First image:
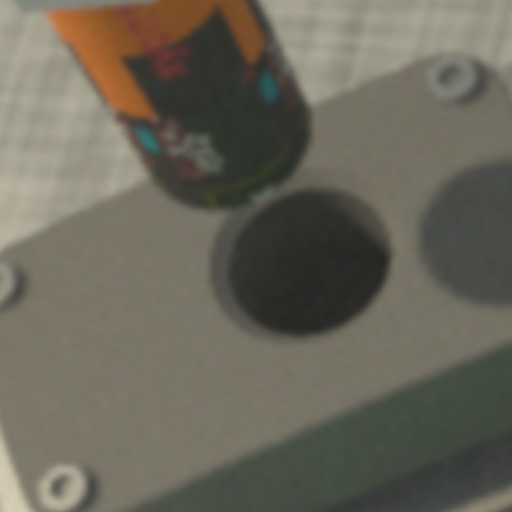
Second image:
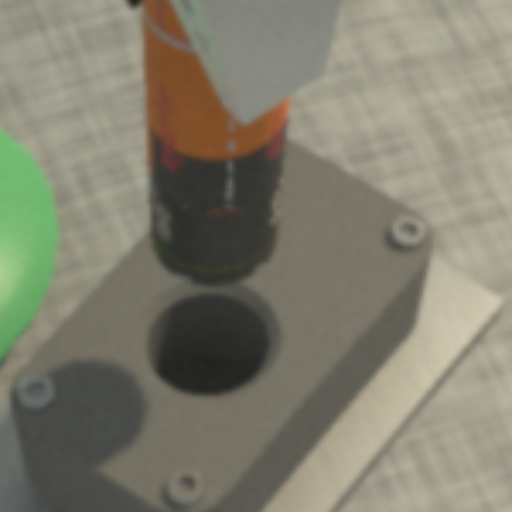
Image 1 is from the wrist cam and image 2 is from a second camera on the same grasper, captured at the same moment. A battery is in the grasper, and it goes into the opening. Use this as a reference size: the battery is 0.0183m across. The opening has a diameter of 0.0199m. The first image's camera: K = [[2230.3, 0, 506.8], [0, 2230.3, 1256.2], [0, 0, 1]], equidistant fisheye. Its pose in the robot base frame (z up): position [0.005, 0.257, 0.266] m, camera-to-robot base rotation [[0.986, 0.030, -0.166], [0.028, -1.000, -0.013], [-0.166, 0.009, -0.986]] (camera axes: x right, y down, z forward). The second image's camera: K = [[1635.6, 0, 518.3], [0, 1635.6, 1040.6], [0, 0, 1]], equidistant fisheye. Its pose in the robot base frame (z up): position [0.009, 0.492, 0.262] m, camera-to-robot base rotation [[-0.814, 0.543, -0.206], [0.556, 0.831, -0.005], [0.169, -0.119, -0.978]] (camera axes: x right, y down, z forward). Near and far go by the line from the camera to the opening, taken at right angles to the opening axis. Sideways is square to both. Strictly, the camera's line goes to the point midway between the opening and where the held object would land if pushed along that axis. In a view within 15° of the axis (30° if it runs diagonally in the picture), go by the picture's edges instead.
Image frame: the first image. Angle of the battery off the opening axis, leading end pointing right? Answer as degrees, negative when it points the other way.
-2
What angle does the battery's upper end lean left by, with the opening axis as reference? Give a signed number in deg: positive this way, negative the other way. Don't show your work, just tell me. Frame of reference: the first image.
-2
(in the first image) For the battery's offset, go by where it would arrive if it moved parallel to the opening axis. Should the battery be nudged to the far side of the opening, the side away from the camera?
No
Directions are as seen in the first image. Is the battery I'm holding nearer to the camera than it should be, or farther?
It's farther than it should be.
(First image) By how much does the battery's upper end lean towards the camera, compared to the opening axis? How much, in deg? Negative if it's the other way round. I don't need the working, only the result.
-1
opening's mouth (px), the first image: [305, 254]
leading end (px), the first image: [228, 138]
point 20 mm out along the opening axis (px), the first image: [259, 181]
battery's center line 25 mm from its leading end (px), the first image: [161, 16]
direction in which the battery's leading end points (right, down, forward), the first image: [0.15, 0.03, 0.99]
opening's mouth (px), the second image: [207, 338]
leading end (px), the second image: [214, 235]
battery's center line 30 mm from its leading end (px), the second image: [217, 114]
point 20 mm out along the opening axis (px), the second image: [207, 270]
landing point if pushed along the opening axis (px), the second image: [213, 338]
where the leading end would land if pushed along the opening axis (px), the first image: [299, 250]
